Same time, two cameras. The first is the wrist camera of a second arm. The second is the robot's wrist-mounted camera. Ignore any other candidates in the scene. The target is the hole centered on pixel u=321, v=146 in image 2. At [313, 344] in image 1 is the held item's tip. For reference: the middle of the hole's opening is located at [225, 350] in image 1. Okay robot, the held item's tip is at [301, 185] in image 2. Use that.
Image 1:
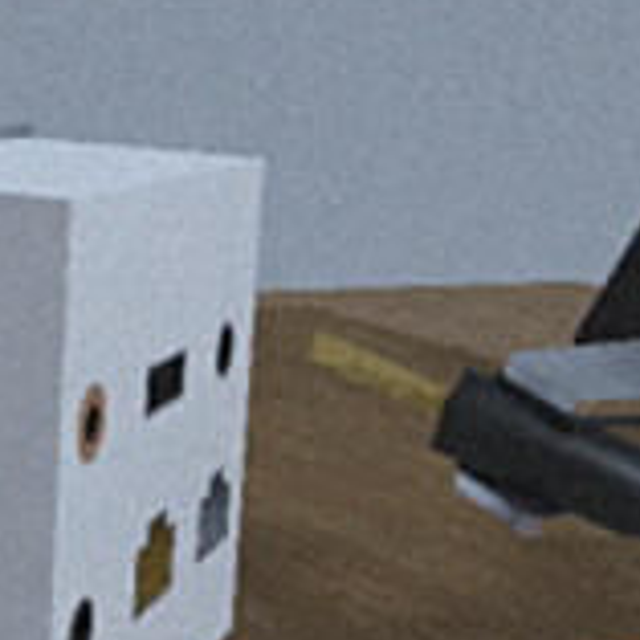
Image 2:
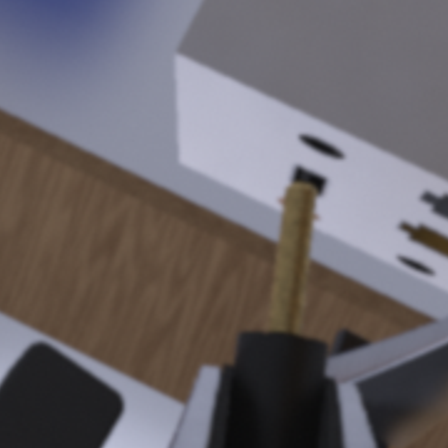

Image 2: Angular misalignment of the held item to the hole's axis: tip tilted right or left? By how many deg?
left, 18°
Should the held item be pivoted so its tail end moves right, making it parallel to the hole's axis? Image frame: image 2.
no
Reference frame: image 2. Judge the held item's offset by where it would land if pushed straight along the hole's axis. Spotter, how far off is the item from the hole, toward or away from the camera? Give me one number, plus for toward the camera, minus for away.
+10 mm
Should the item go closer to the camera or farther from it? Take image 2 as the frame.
Farther
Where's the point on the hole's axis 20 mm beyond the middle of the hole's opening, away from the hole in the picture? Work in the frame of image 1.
[393, 370]
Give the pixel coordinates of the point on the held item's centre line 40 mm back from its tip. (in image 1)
[620, 486]
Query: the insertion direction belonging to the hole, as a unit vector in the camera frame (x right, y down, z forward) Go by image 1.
[-0.96, -0.12, 0.26]
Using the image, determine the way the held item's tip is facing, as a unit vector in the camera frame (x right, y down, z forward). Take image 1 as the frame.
[-0.89, -0.42, 0.18]
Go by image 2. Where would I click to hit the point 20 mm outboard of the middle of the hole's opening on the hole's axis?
[255, 289]
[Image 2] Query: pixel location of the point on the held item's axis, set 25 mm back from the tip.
[275, 402]
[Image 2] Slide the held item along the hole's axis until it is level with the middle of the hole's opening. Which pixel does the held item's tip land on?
[328, 127]
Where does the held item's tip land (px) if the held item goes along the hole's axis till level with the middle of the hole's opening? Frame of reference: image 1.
[249, 337]
